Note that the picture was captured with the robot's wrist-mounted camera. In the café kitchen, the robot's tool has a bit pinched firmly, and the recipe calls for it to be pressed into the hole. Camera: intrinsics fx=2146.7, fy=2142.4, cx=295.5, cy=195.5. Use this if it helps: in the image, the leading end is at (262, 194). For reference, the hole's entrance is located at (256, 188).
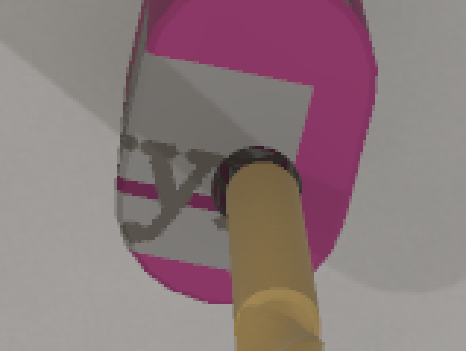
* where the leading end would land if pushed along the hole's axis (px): (262, 193)
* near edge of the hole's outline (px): (253, 146)
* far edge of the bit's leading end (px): (263, 222)

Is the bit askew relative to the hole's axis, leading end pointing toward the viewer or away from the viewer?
away

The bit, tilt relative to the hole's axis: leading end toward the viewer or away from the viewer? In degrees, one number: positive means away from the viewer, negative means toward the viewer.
3.3
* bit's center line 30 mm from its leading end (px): (275, 308)

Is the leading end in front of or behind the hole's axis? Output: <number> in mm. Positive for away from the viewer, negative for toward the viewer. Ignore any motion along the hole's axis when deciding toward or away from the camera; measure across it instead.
1

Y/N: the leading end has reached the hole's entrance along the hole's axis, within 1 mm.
yes

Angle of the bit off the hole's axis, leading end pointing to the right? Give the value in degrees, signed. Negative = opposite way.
-1.0
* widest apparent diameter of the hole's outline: 91 px
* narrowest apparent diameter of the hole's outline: 83 px
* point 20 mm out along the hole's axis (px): (261, 272)
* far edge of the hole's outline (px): (259, 229)
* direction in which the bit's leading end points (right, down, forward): [-0.05, -0.33, 0.94]
